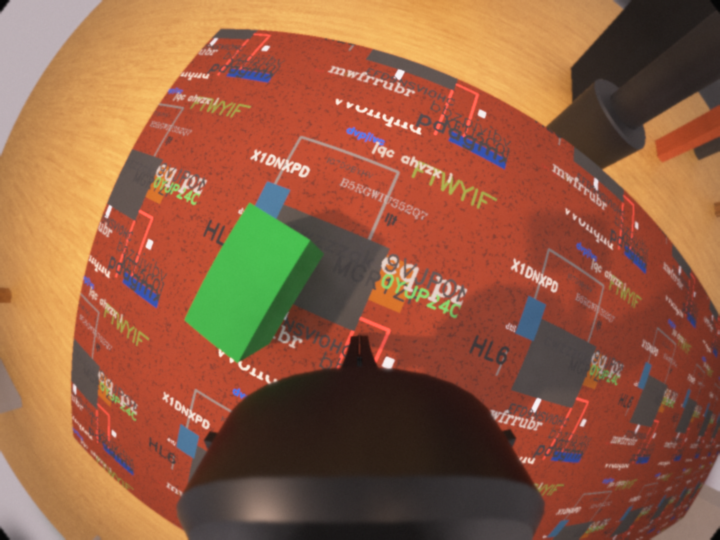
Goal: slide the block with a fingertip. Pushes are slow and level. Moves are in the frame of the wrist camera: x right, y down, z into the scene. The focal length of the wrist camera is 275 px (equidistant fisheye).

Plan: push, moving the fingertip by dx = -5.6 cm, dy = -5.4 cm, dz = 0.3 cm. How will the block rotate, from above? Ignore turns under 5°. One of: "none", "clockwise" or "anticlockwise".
anticlockwise

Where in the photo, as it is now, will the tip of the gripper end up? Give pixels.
(268, 251)
